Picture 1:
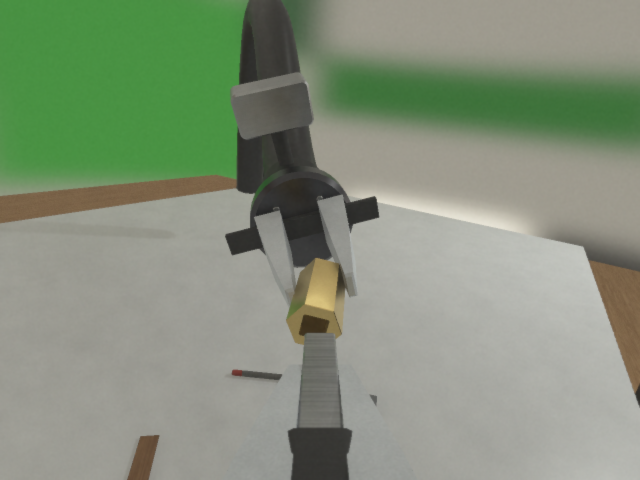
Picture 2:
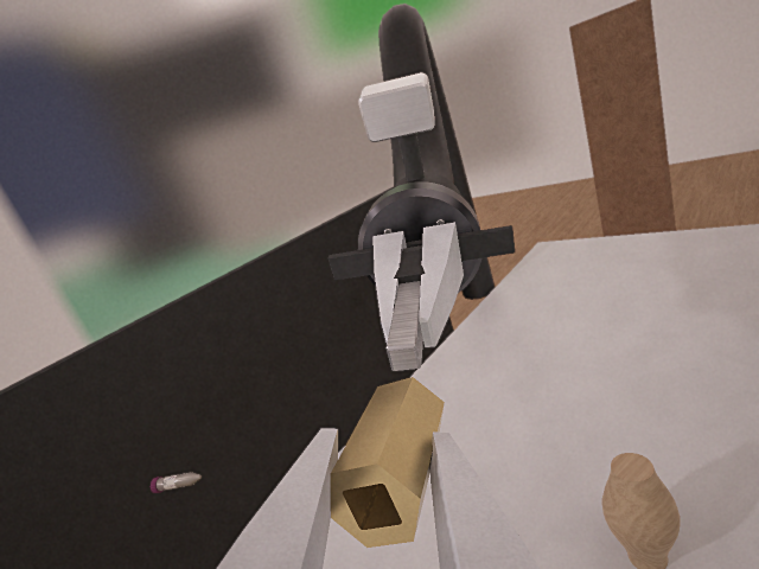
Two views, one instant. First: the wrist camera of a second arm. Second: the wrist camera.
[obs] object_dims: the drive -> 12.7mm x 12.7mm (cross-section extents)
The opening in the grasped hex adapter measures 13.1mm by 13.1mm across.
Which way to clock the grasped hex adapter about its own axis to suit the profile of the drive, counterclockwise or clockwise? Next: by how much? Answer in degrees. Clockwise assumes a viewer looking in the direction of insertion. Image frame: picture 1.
clockwise, 13.4 deg
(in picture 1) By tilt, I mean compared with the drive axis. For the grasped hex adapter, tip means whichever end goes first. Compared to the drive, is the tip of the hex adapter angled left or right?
Left.
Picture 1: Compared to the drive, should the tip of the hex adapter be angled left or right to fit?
Right.
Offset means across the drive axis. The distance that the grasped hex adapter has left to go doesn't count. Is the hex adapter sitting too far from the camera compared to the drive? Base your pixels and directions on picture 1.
Yes
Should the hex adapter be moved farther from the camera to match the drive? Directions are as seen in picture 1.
No
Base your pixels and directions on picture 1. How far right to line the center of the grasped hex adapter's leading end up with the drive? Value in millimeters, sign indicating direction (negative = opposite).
2.9
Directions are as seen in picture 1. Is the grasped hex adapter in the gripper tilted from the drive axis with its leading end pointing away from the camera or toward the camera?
away
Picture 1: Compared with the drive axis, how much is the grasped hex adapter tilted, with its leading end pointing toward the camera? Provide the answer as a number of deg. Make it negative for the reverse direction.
-11.6
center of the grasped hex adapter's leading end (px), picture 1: [313, 327]
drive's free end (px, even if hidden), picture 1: [319, 345]
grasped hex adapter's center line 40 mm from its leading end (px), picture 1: [321, 284]
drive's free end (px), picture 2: [403, 359]
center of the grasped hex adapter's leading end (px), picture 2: [408, 410]
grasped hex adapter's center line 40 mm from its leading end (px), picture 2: [379, 486]
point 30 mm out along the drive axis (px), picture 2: [396, 410]
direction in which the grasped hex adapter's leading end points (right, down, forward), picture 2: [0.26, -0.28, 0.92]
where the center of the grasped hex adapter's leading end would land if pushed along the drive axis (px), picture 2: [412, 367]
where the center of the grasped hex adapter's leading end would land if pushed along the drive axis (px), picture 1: [312, 355]
